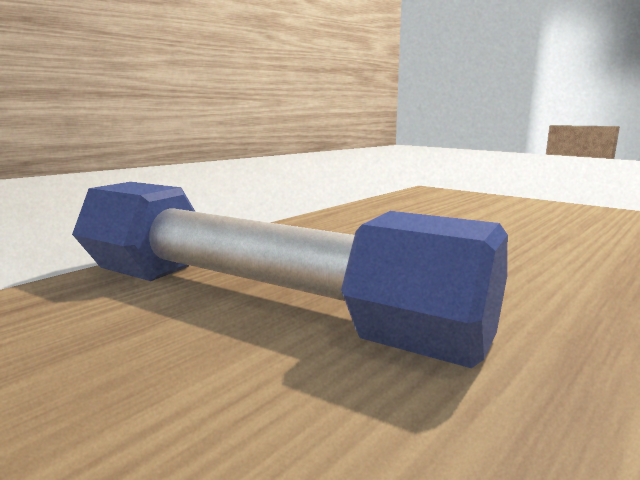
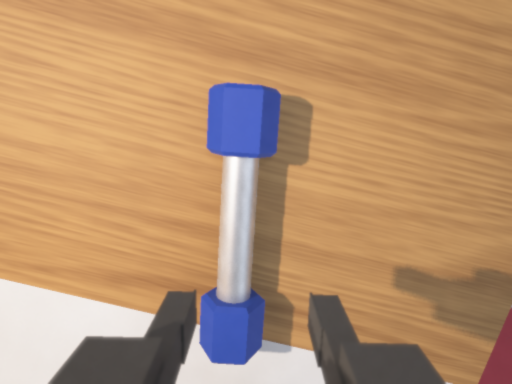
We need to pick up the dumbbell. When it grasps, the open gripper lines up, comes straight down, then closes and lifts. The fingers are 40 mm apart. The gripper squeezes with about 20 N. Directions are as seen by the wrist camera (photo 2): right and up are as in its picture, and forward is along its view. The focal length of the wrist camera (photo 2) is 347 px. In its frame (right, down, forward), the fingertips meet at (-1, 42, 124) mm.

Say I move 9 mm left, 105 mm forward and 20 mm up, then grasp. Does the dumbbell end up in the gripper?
No
